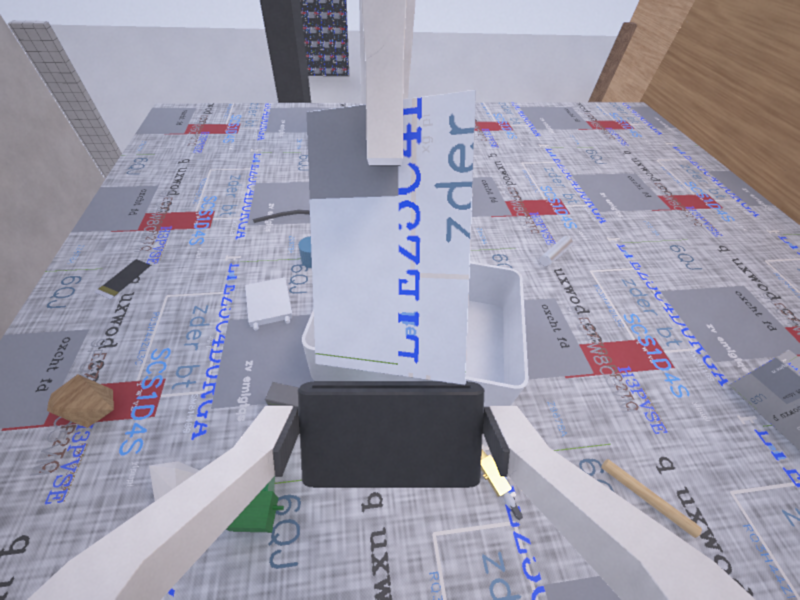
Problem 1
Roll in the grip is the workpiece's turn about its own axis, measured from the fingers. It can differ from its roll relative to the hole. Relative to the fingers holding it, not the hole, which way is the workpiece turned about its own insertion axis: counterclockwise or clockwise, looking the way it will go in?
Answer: Clockwise
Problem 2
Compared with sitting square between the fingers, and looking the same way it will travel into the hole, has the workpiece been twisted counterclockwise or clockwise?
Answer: clockwise
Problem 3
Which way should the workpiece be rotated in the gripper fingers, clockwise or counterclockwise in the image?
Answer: Counterclockwise
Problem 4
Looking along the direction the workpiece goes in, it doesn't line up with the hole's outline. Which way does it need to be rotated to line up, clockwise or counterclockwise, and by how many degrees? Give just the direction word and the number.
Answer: counterclockwise 20
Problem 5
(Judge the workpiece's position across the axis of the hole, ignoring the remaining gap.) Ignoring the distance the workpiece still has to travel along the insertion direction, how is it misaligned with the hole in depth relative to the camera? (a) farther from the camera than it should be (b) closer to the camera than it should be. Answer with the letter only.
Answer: b
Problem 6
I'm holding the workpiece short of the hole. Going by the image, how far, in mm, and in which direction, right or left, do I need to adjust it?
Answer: 2.0 mm, right
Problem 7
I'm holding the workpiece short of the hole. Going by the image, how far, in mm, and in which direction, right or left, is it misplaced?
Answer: 2.0 mm, left
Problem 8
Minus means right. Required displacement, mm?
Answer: -2.0 mm
